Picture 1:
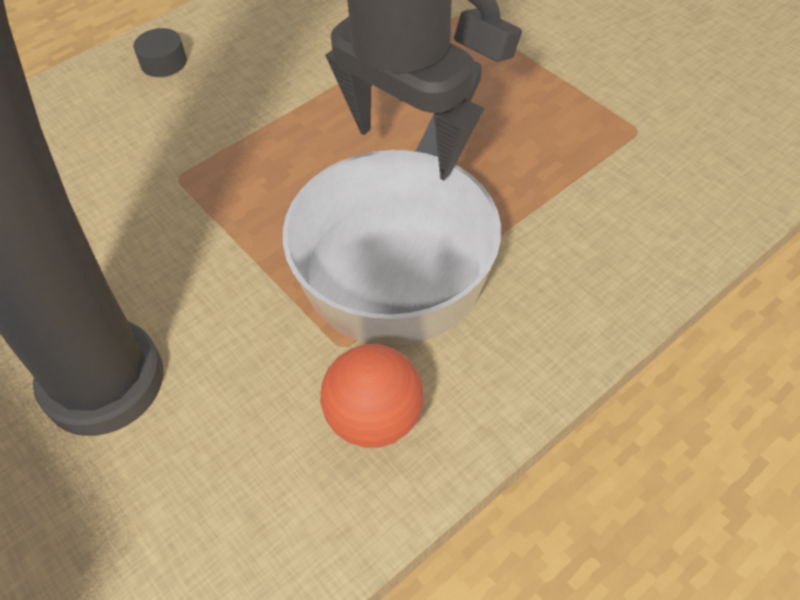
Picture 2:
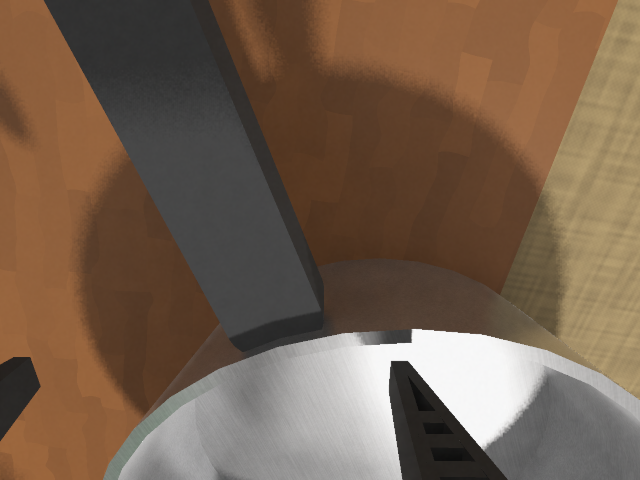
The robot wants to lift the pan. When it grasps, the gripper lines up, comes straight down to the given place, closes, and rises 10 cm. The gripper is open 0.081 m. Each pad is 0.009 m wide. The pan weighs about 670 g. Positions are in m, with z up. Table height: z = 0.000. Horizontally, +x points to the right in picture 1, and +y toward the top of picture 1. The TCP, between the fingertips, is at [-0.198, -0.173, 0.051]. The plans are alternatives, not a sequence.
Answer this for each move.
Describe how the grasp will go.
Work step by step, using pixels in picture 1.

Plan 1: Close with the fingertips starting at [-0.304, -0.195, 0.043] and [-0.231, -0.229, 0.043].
Open fingertips: [275, 182] and [363, 212]
Their height above the table: 0.043 m
Way in: clear.
The fingers overlap it by 0.010 m from their tips.
Width at the pads: 0.007 m
Once gripped, the pads press on it about 15° from head-on.
Weight: about 670 g
Center of mass: [396, 248], 0.079 m horizontally from the middle of where it's gripped
That's more twist than the pads can resist.
Answer: It swings in the fingers, since they grip too far from its center of mass.

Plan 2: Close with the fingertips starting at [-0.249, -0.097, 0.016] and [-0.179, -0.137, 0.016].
Open fingertips: [349, 123] and [426, 152]
Their height above the table: 0.016 m
Way in: a finger hits the pan at [427, 129].
Answer: A finger hits the pan on the way in.
